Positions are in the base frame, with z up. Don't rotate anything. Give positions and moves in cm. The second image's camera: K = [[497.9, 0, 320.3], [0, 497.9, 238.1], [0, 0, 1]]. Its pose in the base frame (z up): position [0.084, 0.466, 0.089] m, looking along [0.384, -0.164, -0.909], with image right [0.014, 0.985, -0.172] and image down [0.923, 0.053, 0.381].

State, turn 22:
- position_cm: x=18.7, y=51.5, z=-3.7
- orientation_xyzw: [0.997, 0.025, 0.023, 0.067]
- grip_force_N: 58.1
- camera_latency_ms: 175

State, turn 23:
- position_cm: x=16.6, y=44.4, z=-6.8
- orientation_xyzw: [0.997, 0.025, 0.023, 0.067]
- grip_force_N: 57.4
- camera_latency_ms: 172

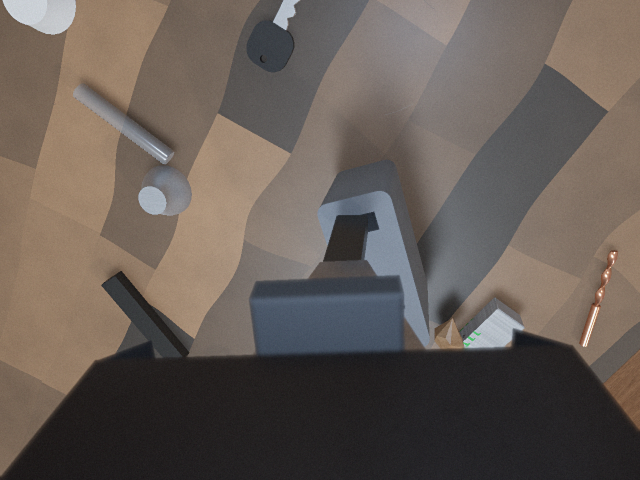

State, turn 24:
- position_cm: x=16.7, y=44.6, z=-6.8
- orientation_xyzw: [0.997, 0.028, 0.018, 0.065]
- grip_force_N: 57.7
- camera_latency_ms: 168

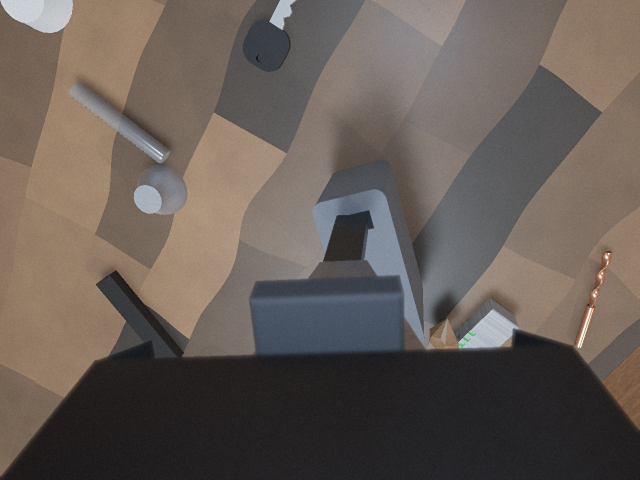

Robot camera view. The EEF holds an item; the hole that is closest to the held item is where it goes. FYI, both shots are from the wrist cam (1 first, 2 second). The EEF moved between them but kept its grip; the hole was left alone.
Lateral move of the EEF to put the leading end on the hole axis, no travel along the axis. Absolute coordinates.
x=16.8, y=44.7, z=-6.8
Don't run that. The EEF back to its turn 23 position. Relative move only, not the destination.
x=-0.1, y=-0.2, z=0.0
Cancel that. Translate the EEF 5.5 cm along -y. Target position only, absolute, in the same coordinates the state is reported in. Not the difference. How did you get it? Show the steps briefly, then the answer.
Now at x=16.7, y=44.6, z=-6.8
Move by x=0.0, y=-5.5, z=0.0
x: 16.7 + 0.0 = 16.7
y: 44.6 - 5.5 = 39.1
z: -6.8 + 0.0 = -6.8
Final answer: x=16.7, y=39.1, z=-6.8
